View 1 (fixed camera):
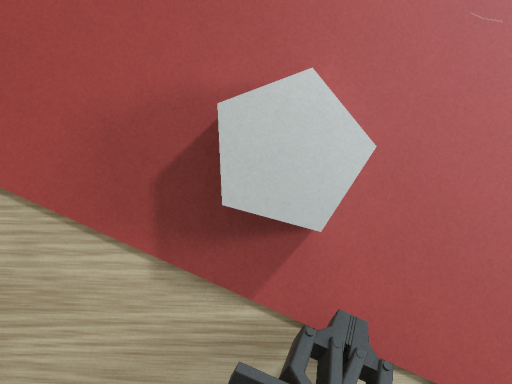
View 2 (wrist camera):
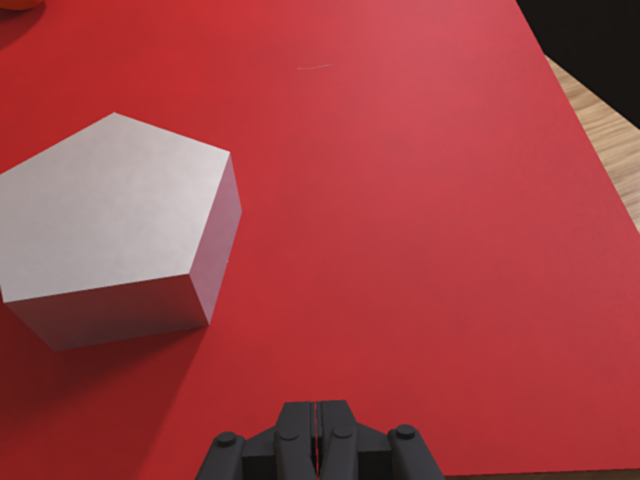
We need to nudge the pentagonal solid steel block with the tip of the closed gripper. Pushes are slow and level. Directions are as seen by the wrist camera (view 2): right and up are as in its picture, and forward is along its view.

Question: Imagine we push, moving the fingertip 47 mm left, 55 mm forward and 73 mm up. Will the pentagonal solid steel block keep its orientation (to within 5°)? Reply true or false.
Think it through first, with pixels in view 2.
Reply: The push goes from [316, 423] to [199, 189].
In view 2, it goes mostly up.
The center of mass is at [122, 227]. Projected to the push's height, it's at [126, 235].
The push's line passes right of the center of mass.
Pushing up, right of the center of mass, turns it counterclockwise.
Answer: false
